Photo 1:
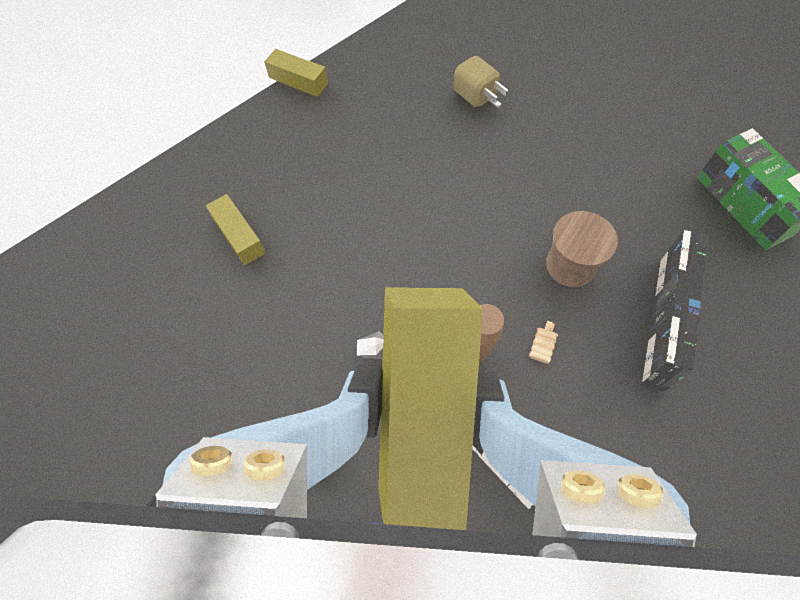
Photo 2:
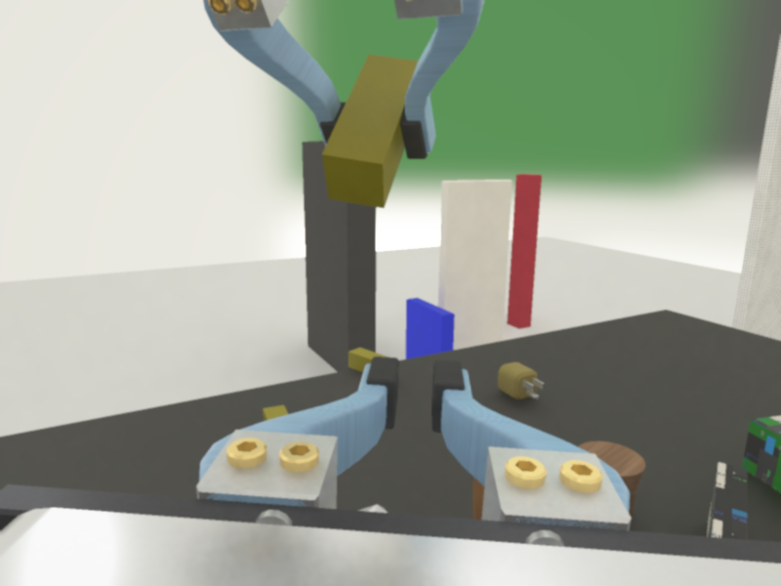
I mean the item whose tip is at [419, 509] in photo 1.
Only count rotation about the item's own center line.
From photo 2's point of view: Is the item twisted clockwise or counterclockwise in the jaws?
Clockwise
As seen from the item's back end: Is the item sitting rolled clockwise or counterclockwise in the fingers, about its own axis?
Counterclockwise
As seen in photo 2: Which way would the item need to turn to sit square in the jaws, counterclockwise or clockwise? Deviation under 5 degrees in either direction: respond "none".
Counterclockwise
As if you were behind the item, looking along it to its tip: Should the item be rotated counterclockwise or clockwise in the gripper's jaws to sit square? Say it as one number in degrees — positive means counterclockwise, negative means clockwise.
-11
